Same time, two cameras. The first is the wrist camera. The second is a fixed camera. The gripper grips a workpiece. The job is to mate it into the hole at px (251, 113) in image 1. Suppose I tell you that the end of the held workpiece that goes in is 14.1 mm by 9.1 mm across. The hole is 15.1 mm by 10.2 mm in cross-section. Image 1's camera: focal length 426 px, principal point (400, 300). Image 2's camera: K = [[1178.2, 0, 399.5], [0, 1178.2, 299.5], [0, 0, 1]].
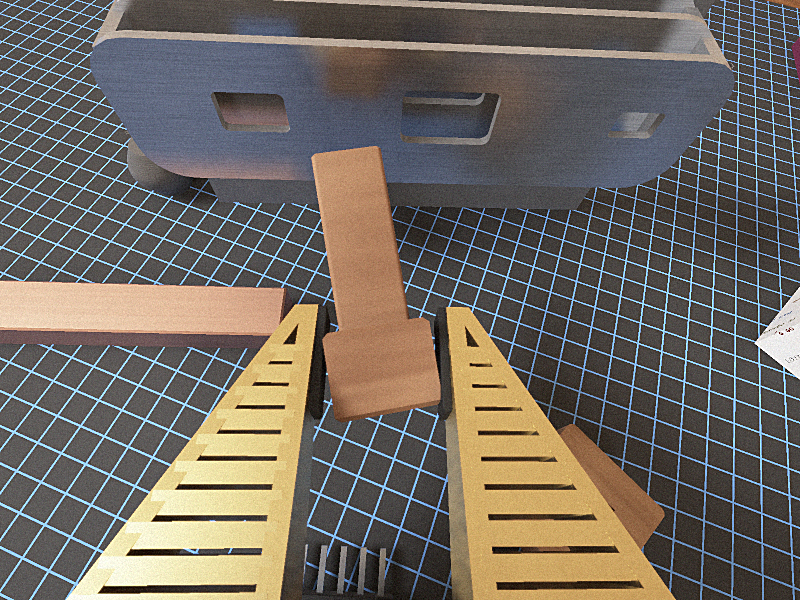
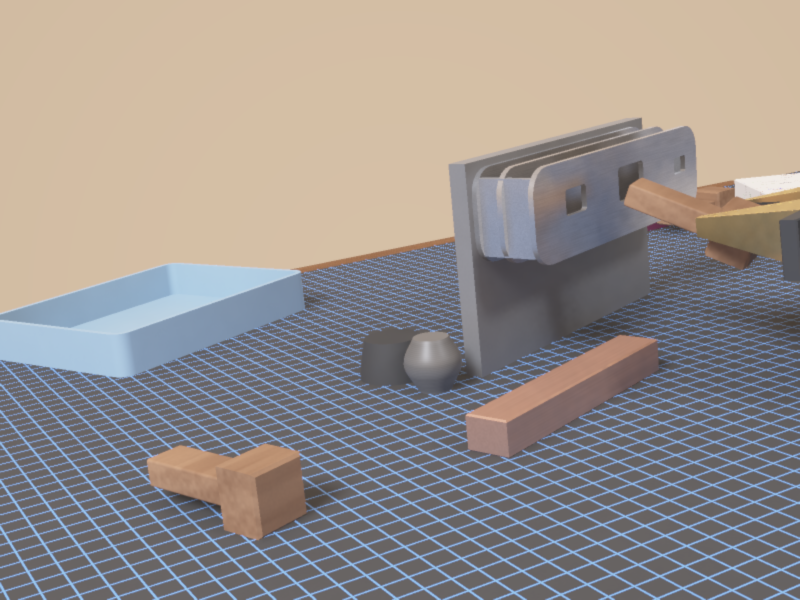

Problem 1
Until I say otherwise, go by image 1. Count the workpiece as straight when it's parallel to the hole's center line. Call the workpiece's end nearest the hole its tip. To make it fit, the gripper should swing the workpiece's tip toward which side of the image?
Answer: Right
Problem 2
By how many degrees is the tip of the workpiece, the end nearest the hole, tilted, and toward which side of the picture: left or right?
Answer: 15° to the left
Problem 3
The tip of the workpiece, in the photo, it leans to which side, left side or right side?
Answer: left
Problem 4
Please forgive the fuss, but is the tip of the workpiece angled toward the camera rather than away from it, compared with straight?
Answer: Yes
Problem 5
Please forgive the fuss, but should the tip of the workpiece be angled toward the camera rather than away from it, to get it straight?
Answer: No
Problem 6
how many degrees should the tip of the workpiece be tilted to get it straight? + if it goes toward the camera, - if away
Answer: -19°
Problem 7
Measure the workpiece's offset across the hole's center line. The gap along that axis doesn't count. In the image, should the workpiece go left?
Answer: Yes
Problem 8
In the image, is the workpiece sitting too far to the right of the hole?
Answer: Yes
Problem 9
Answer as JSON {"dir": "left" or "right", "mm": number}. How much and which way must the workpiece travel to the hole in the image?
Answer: {"dir": "left", "mm": 21}
